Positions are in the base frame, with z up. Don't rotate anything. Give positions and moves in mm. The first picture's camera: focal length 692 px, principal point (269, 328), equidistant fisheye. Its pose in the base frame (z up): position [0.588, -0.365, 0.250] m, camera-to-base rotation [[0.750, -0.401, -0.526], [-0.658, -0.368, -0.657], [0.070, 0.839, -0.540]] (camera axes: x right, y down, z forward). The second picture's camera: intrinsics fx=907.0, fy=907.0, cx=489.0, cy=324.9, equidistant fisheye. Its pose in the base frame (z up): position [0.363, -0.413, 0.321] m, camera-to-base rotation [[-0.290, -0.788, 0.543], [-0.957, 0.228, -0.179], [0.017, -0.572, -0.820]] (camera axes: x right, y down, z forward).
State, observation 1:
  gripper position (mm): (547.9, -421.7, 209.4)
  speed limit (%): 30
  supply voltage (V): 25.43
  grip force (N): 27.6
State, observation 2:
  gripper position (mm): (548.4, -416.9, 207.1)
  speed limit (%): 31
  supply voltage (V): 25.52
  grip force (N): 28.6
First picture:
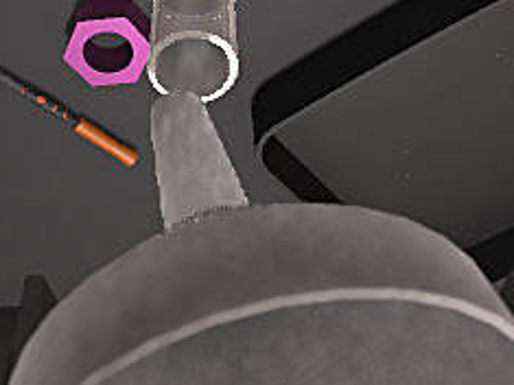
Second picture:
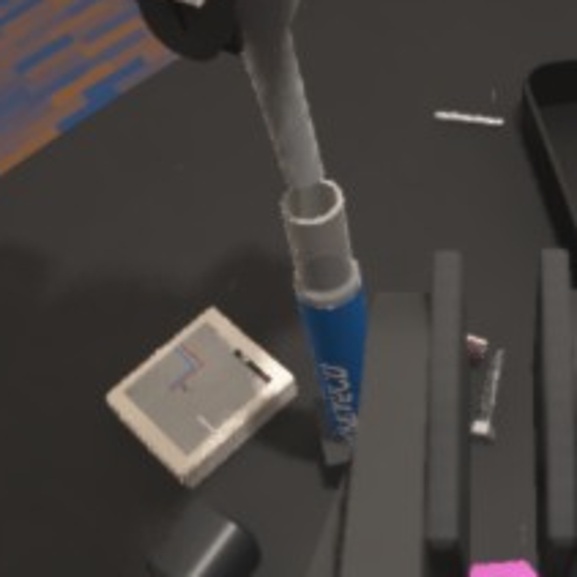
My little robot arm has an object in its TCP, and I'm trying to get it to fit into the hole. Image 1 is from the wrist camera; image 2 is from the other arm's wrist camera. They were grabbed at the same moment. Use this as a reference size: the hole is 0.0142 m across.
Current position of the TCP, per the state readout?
(548.4, -416.9, 207.1)
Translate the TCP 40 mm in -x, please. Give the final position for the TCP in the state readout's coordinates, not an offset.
(508.4, -416.9, 207.1)
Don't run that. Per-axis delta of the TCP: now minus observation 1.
(0.5, 4.8, -2.3)
